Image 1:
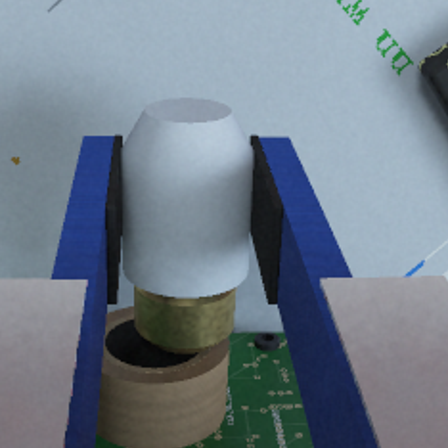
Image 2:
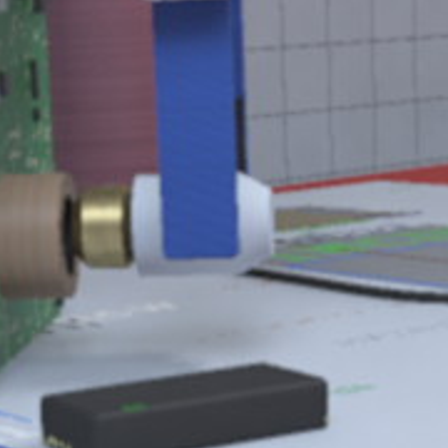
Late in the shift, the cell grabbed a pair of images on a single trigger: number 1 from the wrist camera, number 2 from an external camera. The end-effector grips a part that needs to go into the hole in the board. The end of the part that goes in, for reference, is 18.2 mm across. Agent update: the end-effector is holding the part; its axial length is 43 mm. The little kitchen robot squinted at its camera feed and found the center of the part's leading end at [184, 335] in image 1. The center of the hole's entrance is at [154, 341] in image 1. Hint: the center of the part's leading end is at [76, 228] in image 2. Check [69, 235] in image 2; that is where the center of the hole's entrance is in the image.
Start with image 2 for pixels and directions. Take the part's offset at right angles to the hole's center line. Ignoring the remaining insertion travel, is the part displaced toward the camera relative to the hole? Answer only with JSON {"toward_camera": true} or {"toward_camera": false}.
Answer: {"toward_camera": true}

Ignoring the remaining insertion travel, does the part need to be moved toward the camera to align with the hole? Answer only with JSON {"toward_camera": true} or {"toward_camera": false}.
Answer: {"toward_camera": false}

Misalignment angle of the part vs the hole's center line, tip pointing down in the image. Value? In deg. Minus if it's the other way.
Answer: 0

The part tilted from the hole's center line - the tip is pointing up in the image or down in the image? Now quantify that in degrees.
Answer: 0°

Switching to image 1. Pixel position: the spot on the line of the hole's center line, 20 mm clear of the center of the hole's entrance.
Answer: [154, 245]

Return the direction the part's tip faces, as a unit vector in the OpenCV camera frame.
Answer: [0.00, 0.93, 0.35]

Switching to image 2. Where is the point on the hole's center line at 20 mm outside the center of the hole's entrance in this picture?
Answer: [158, 232]

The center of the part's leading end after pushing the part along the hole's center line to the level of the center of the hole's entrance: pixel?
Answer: [64, 228]

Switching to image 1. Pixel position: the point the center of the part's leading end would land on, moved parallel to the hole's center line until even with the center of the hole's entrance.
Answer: [184, 347]
